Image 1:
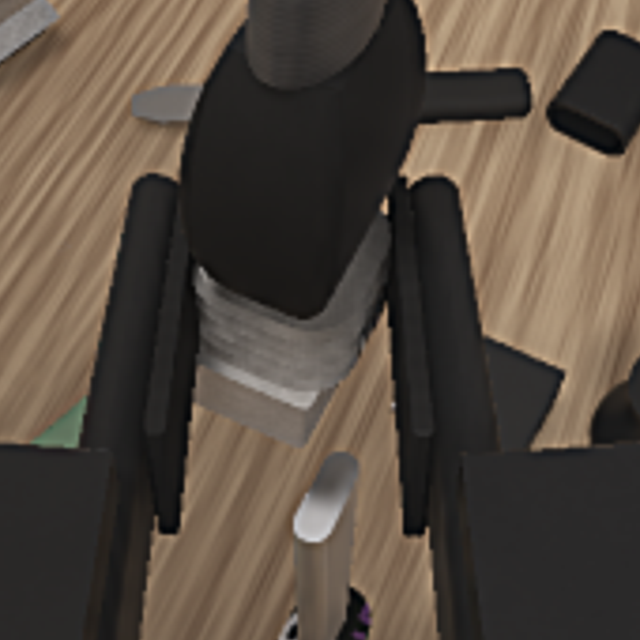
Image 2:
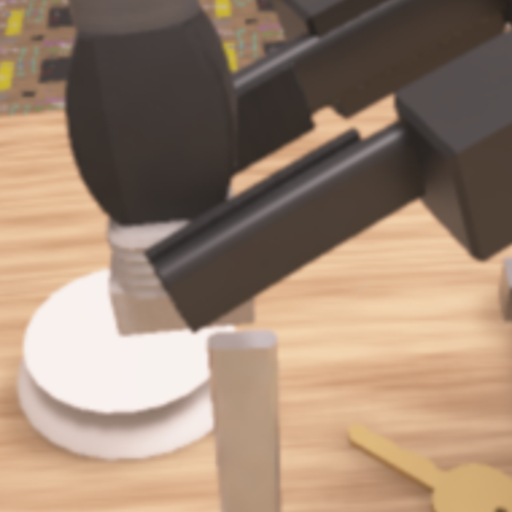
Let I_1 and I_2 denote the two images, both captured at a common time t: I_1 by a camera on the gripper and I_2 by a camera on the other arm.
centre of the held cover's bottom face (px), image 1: [287, 350]
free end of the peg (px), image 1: [327, 496]
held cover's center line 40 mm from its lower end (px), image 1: [311, 87]
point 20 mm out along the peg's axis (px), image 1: [329, 423]
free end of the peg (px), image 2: [241, 339]
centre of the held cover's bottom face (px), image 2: [187, 303]
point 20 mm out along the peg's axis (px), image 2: [237, 244]
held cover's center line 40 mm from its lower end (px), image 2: [145, 68]
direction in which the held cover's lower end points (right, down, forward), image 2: [0.06, 0.64, 0.76]
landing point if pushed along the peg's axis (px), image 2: [194, 376]
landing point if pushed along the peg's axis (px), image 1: [289, 413]
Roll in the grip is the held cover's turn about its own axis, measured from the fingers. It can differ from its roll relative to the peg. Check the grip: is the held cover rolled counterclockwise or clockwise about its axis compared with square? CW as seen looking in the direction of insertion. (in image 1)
clockwise
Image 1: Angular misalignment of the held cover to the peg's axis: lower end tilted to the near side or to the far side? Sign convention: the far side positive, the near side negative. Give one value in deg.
-3
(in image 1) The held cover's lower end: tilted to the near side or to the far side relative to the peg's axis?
near side
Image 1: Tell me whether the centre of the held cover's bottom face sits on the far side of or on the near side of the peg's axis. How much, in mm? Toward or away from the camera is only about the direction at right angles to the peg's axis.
far side, 10.2 mm
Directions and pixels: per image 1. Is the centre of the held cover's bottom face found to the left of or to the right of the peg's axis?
left
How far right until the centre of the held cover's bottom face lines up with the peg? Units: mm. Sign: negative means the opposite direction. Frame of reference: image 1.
4.0
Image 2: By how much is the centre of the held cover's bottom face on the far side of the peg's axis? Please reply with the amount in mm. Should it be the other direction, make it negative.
-7.6
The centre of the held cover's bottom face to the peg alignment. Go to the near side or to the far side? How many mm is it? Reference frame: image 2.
far side, 7.6 mm
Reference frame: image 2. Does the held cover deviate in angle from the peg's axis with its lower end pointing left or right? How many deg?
right, 4°
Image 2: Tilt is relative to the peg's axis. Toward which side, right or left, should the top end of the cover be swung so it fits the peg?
right
